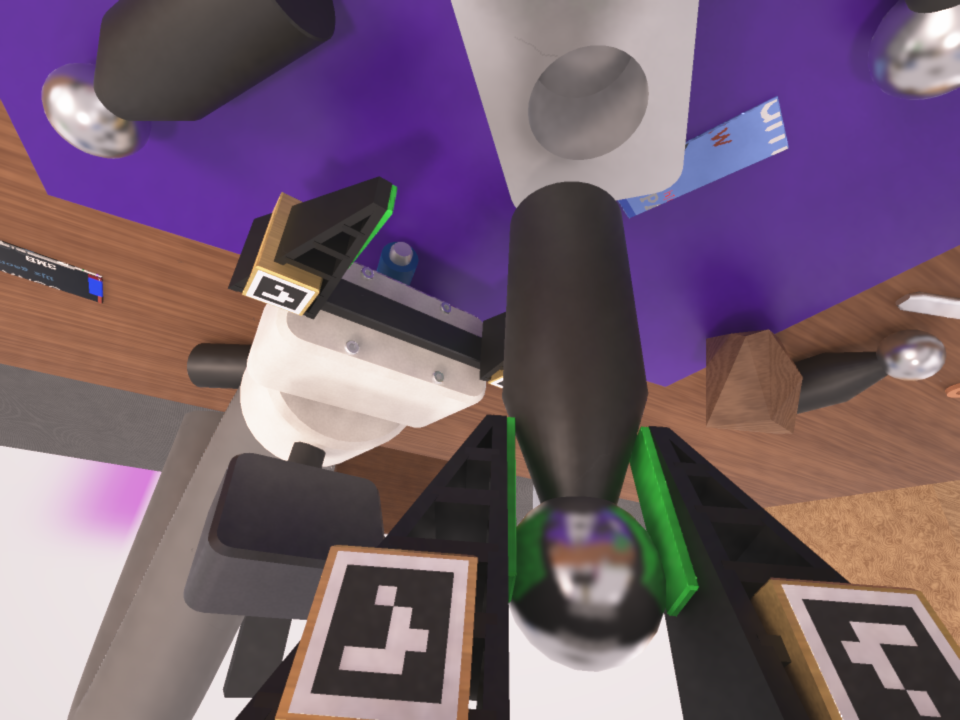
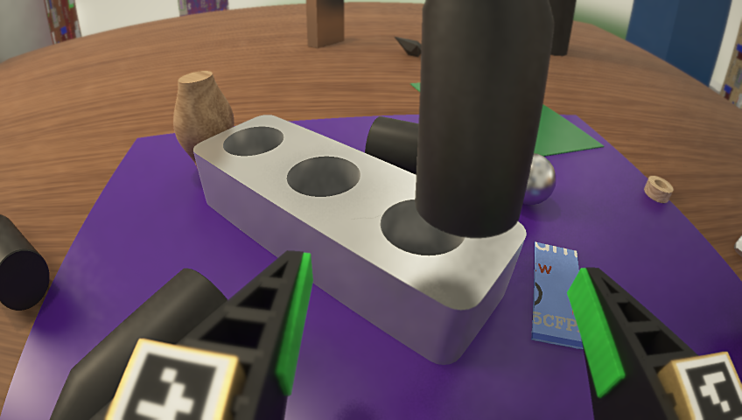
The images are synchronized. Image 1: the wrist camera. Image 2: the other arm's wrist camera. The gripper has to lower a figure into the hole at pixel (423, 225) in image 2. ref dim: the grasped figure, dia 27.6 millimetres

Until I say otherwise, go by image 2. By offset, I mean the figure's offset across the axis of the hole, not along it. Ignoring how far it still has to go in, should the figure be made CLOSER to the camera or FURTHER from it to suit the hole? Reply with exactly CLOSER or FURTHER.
FURTHER
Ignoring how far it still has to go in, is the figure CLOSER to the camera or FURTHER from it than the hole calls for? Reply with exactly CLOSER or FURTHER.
CLOSER
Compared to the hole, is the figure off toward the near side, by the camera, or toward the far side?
Toward the near side, 14.1 mm.
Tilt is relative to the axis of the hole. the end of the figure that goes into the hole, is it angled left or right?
right
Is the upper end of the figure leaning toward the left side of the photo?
Yes
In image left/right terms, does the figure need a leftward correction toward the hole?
Yes
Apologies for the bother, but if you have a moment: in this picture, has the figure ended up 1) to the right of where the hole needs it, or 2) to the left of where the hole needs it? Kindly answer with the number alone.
1
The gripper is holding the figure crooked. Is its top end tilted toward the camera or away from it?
away
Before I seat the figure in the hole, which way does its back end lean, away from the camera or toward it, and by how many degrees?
Away from the camera, by 2.3 degrees.
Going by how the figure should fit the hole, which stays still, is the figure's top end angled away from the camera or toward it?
The top end is angled 2.3 degrees away from the camera.
